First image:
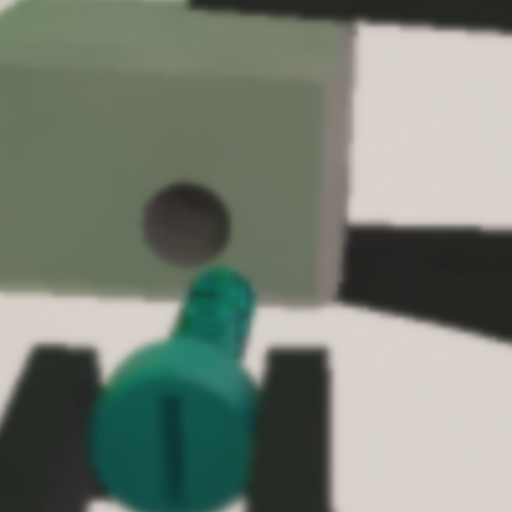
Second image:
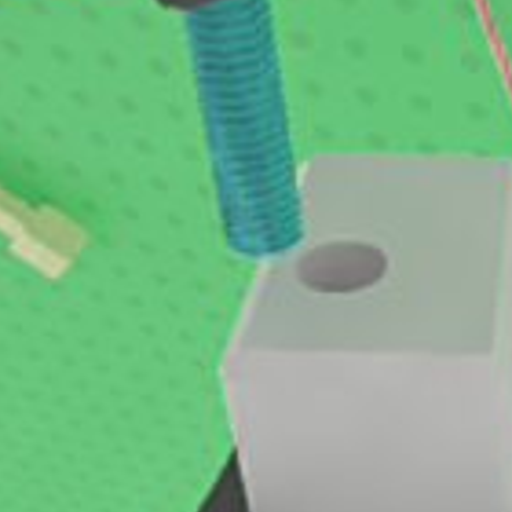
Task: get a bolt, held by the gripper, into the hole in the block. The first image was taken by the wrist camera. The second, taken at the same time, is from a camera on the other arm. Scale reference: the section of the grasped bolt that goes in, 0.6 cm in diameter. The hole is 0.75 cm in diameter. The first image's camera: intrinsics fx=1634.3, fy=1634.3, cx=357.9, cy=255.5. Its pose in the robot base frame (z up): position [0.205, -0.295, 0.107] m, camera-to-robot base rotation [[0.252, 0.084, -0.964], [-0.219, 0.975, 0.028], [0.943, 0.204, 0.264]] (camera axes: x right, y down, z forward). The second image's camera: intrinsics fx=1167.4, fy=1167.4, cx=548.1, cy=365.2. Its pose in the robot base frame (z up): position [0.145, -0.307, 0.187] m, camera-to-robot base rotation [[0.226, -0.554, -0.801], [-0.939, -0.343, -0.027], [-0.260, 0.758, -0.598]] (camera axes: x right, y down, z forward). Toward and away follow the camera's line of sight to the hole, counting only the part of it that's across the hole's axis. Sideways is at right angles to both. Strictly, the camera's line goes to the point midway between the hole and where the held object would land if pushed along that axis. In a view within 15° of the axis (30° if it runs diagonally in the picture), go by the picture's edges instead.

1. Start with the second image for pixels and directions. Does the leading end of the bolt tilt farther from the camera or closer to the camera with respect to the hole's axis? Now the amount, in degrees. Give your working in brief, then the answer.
If it were straight, the bolt would be seen about 58° from end-on
It's seen about 58° from end-on
Its back end leans 58 - 58 = 0°
=> 0 degrees
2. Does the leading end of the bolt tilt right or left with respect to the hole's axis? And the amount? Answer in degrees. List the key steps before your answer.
Leading end at (265, 238)
10 mm back along its center line: (244, 118)
If it were straight, that would be at (244, 118)
The difference has a component of 0.0 px right
At about 14.62 px/mm, that's 0.0 / 14.62 = 0.0 mm
Its back end leans asin(0.0 / 10) = 0° that way
=> 0 degrees
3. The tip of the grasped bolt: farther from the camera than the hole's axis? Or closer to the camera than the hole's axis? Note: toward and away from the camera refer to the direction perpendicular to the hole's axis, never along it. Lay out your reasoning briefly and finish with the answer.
The second image: leading end at (265, 238), hole at (341, 266)
The first image: leading end at (222, 299), hole at (186, 225)
Let g be the gap along the axis, d the offset away from the second image's camera, and s the offset to the right in the second image
s ≈ -5.4 mm
In the second image it looks 2.6 mm out along the axis: 0.83 g + 0.55 d + 0.02 s = 2.6
In the first image it looks 5.1 mm across the axis (right is positive): -0.79 d - 0.61 s = 5.1
Solving: g = 4.8 mm, d = -2.3 mm
=> Closer
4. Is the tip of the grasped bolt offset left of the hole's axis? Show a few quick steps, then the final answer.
Leading end at (265, 238), hole at (341, 266)
Gap along the axis ≈ 4.8 mm
Pushed straight in, it lands at (274, 290)
Its miss has a component of 70.0 px left
Scale that way ≈ 12.85 px/mm
Offset = 70.0 / 12.85 = 5.4 mm
=> Yes
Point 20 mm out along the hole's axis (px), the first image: (150, 306)
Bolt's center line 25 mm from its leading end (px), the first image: (181, 423)
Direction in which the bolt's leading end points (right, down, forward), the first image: [0.03, -0.30, 0.95]
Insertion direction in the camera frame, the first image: [0.03, -0.30, 0.95]
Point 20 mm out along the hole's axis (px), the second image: (311, 27)
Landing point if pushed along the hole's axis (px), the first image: (228, 281)
